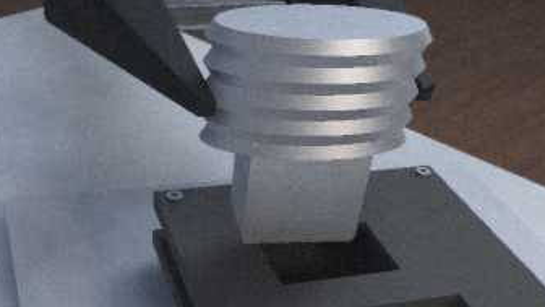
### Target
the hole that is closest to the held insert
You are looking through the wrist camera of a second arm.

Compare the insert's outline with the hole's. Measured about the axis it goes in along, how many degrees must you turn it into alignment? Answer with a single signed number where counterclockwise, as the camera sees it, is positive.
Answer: +8 degrees
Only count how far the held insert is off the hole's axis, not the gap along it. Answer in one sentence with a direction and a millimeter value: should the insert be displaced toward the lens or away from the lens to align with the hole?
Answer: It should be displaced 2.4 mm away from the lens.
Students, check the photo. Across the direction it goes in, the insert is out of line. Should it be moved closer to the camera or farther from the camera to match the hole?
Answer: Farther
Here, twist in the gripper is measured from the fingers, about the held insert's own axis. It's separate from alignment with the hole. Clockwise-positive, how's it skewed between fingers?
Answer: +8°
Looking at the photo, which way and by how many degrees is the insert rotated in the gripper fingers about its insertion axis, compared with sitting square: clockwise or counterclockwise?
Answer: clockwise, 8°
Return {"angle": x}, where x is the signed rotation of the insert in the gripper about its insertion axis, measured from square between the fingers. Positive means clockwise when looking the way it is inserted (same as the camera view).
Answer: {"angle": 8}
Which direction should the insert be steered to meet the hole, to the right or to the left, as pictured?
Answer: It should be steered to the right.
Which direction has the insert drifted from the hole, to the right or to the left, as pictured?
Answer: It has drifted to the left.
